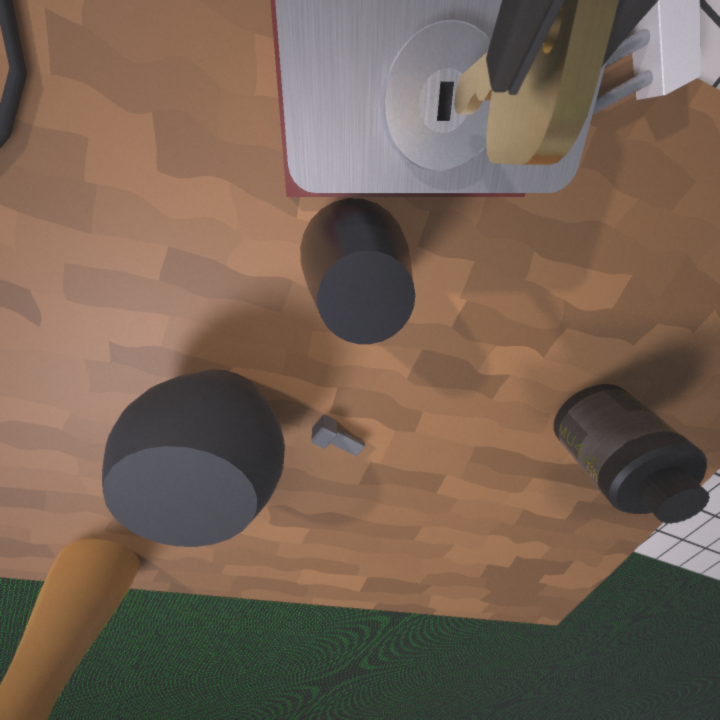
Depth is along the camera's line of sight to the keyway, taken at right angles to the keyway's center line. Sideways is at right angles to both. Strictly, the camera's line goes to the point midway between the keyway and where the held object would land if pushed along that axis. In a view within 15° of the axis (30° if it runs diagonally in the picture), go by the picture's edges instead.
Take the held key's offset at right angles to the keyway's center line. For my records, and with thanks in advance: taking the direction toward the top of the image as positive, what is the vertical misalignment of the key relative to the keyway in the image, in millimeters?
-0.6 mm
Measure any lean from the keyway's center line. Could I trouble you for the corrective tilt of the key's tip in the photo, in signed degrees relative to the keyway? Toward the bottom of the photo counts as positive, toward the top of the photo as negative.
-2°
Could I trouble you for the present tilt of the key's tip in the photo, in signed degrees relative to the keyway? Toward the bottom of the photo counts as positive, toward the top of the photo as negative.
+2°
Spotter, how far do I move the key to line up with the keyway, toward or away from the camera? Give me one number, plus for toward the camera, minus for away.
+1.3 mm
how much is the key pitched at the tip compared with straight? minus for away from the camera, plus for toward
-6°
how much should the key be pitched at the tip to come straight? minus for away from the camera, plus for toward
+6°
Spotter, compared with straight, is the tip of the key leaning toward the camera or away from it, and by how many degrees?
Away from the camera, 6°
